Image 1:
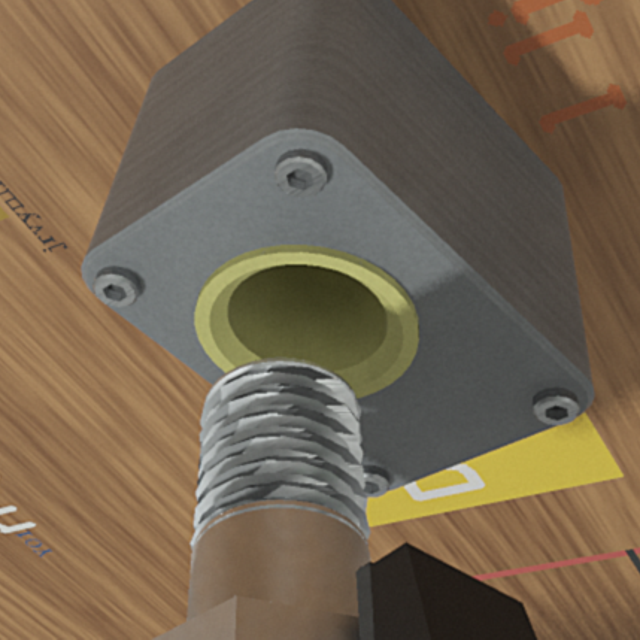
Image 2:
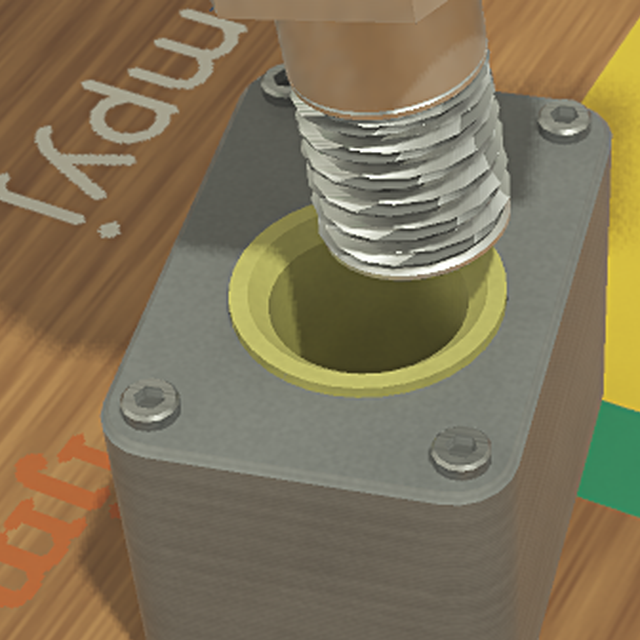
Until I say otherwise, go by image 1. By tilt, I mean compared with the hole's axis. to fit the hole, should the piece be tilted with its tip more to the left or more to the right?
right
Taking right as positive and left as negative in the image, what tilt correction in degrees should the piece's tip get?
6°
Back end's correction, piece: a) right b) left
b
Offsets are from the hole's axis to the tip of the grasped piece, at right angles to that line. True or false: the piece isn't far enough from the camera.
False
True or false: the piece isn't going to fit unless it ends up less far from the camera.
True
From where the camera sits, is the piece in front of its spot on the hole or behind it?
behind
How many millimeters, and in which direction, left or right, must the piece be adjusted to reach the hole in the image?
2 mm, right
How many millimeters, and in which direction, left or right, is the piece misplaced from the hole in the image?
2 mm, left
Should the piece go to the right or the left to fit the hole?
It should go to the right.
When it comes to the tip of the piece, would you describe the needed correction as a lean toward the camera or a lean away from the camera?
Toward
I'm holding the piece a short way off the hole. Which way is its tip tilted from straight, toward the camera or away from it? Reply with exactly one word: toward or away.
away
